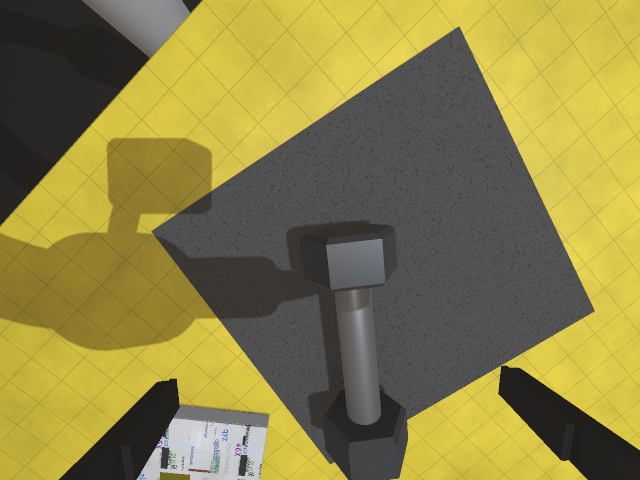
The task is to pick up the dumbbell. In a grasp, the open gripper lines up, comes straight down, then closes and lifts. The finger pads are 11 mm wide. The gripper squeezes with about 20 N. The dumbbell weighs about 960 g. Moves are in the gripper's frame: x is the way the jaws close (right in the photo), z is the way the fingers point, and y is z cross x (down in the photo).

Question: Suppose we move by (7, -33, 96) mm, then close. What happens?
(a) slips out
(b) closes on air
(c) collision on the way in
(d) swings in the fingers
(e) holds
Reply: d

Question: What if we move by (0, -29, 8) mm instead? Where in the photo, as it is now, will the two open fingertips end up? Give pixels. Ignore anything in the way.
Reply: (181, 297) and (490, 289)

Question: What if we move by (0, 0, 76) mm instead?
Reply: (238, 301) and (415, 296)
